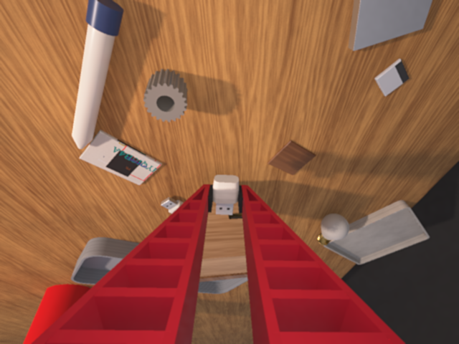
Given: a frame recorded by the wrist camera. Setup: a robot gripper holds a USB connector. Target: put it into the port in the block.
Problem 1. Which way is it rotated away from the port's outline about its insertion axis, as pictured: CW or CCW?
CW
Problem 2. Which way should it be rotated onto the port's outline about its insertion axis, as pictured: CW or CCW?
CCW
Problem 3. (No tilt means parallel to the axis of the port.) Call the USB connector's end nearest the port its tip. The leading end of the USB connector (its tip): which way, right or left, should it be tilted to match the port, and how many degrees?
Left, 4°
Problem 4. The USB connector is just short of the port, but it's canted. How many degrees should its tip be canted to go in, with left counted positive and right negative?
+4°
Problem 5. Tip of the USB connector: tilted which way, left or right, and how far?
4° to the right
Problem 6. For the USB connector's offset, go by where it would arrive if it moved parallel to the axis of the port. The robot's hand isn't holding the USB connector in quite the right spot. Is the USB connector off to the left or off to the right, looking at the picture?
It's off to the left.
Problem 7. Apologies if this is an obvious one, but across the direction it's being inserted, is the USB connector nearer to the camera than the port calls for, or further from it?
nearer
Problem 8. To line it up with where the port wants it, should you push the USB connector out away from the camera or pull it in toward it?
Push out
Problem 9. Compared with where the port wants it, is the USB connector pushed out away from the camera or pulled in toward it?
Pulled in
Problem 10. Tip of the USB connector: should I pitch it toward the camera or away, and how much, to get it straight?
Away, 13°
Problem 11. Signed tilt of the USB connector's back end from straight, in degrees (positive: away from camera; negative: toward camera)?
+13°
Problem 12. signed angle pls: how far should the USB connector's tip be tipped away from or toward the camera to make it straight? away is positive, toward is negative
+13°
